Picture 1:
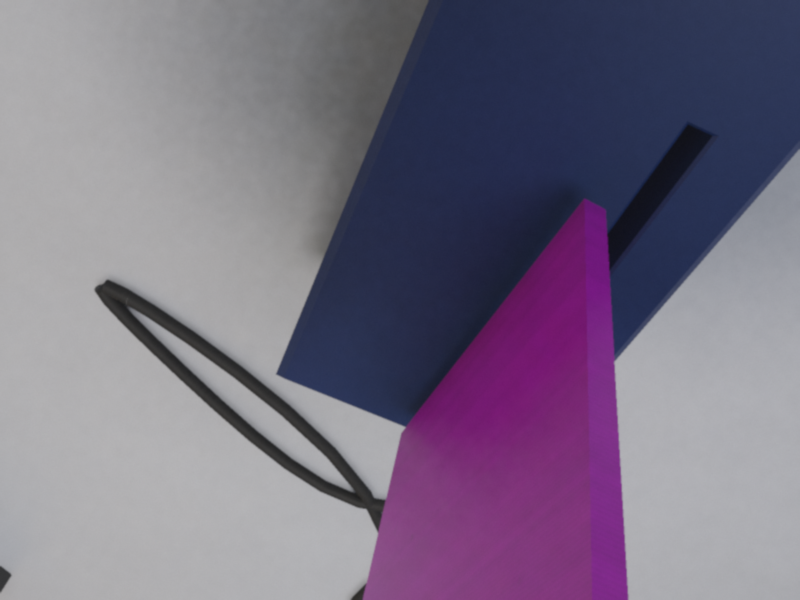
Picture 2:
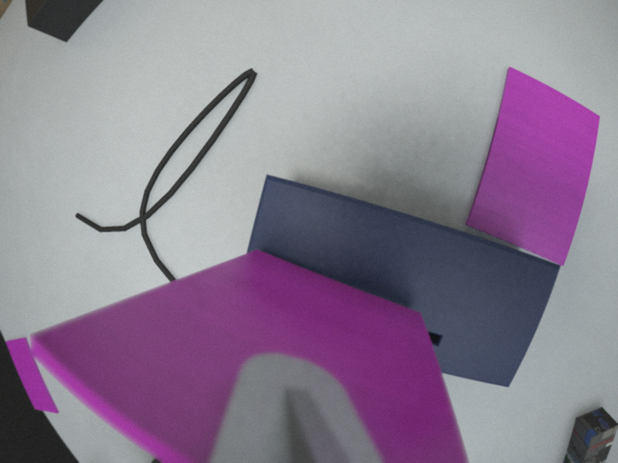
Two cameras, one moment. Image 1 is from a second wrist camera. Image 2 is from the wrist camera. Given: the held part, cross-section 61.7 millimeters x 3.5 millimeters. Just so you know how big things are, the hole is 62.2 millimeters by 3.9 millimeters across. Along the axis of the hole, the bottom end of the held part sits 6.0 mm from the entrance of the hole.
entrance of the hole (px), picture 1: [583, 288]
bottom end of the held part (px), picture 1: [487, 338]
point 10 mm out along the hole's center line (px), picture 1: [584, 328]
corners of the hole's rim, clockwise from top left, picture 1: [688, 125], [713, 137], [507, 404], [489, 397]
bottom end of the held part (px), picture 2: [336, 286]
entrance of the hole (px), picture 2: [362, 318]
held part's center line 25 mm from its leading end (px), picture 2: [324, 308]
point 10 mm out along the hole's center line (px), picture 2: [361, 328]
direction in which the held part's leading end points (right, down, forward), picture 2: [0.21, -0.08, 0.97]
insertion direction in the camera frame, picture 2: [0.20, -0.09, 0.98]
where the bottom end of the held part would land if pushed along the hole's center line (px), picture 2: [338, 281]
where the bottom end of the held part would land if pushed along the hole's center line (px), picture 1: [490, 315]

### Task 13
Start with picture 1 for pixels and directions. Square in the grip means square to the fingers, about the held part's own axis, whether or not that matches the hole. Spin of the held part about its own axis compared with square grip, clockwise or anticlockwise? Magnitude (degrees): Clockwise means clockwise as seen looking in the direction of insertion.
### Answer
1° anticlockwise

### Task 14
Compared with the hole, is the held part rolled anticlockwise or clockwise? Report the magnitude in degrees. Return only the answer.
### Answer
4° clockwise

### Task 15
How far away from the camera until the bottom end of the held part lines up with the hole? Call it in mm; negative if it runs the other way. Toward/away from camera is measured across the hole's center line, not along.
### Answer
-6.8

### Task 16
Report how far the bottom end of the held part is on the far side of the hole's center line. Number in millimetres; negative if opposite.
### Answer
6.8

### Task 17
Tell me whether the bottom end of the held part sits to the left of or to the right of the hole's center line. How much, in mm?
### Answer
15.1 mm left

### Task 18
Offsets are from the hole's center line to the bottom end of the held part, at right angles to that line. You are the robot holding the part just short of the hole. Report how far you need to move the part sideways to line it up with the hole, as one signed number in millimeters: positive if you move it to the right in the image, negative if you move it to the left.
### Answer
+15.1 mm

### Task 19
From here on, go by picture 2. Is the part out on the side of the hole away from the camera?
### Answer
No

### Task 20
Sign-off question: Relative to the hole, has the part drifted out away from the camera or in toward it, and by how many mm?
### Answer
In toward the camera, 11.5 mm

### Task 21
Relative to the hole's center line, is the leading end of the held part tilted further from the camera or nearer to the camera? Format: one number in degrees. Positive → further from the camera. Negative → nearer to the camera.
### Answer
0

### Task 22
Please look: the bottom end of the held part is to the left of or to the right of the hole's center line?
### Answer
left

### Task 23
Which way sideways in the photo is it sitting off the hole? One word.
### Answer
left
